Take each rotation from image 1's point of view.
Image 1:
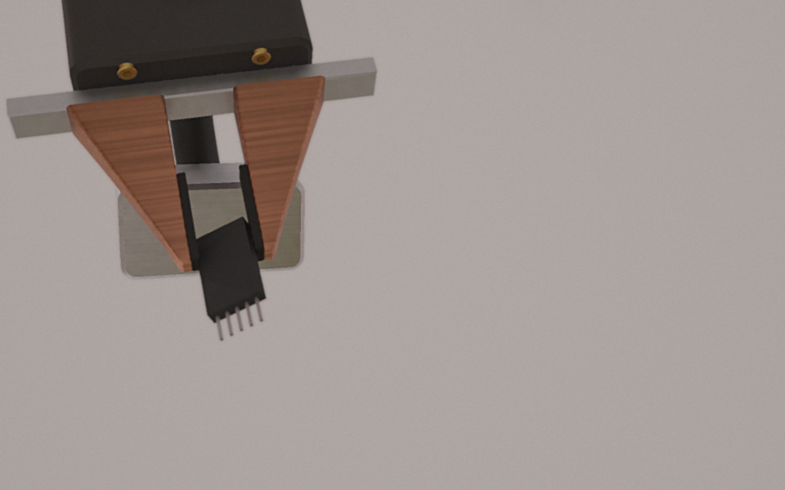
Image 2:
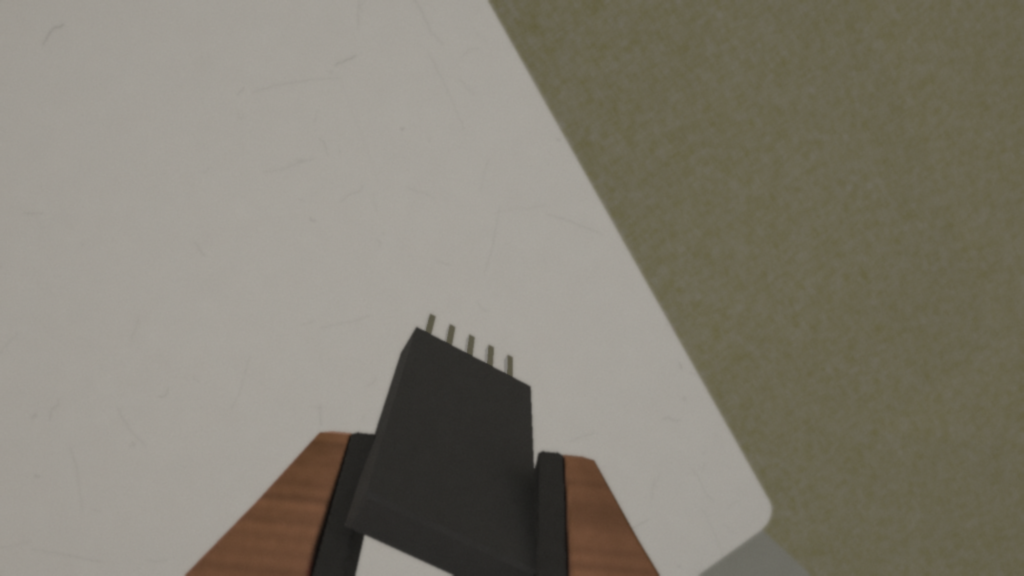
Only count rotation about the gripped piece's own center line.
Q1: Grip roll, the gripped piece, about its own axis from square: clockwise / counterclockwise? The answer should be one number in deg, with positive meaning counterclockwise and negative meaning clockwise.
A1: 24
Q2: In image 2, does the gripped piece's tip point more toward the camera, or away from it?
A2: Away
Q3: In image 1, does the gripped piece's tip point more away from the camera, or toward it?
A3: Toward
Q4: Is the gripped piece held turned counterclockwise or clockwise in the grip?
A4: Counterclockwise
